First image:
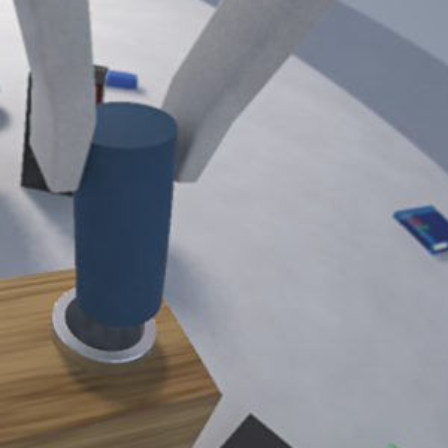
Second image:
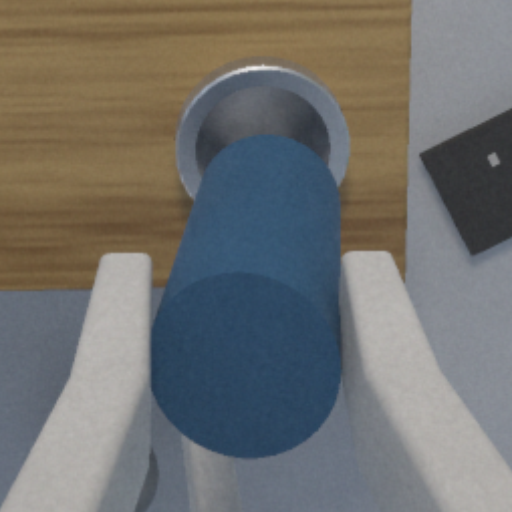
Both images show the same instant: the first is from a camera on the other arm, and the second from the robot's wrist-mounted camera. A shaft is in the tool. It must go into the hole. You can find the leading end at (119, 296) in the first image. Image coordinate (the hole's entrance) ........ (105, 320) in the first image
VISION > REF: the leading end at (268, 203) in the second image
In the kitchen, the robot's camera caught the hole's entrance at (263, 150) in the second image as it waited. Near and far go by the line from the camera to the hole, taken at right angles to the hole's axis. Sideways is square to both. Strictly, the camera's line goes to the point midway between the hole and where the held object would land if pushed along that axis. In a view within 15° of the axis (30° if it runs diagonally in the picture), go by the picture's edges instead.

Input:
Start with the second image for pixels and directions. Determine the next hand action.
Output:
Tilt the shaft's back end 8° right and 5° away from the camera, pivoting on its leading end. Move the shaft 0.7 mm right and 3.1 mm towards the camera. Then guide it straight in.
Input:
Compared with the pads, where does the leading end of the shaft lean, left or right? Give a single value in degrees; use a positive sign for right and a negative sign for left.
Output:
+8
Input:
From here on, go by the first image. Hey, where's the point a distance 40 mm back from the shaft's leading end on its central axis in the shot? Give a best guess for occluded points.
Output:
(123, 138)
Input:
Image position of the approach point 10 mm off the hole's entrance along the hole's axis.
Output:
(113, 290)
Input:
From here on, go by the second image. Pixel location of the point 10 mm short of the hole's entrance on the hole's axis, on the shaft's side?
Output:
(268, 178)
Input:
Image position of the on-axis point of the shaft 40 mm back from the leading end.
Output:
(245, 349)
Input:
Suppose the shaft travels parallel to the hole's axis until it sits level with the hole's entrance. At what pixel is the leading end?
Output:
(262, 170)
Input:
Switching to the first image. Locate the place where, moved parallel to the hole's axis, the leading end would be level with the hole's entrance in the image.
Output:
(109, 329)
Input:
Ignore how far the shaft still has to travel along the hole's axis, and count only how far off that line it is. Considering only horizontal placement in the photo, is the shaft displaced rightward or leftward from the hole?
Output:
It's displaced rightward.
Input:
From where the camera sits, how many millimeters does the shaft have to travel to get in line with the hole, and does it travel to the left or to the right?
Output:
1.7 mm, to the left
